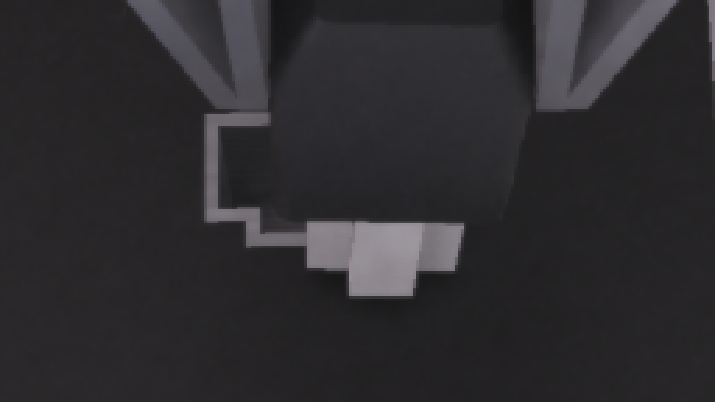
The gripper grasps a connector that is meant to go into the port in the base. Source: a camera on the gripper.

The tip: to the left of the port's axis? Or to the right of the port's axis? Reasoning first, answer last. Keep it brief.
Tip at [380, 231], port at [293, 165]
Gap along the axis ≈ 1.6 mm
Pushed straight in, it lands at [381, 238]
Its miss has a component of 81.2 px right
Scale that way ≈ 12.5 px/mm
Offset = 81.2 / 12.5 = 6.5 mm
So: Right

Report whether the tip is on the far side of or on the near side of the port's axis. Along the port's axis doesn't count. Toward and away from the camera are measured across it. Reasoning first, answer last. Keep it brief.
Tip at [380, 231], port at [293, 165]
Gap along the axis ≈ 1.6 mm
Pushed straight in, it lands at [381, 238]
Its miss has a component of 79.4 px to the near side
Scale that way ≈ 11.64 px/mm
Offset = 79.4 / 11.64 = 6.8 mm
So: Near side

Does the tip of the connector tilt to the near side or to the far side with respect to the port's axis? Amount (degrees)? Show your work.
Tip at [380, 231]
30 mm back along its center line: [398, 60]
If it were straight, that would be at [376, 71]
The difference has a component of 10.3 px to the far side
At about 13.79 px/mm, that's 10.3 / 13.79 = 0.7 mm
Its back end leans asin(0.7 / 30) = 1° that way, so its tip points to the near side
So: 1° to the near side

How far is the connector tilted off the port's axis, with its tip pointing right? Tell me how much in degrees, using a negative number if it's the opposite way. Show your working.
Tip at [380, 231]
30 mm back along its center line: [398, 60]
If it were straight, that would be at [376, 71]
The difference has a component of 23.1 px right
At about 15.08 px/mm, that's 23.1 / 15.08 = 1.5 mm
Its back end leans asin(1.5 / 30) = 3° that way, so its tip points left
So: -3

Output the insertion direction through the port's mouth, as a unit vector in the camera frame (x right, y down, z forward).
[0.00, 0.31, 0.95]

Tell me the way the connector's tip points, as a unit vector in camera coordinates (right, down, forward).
[-0.05, 0.34, 0.94]

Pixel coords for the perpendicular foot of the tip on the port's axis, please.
[293, 158]
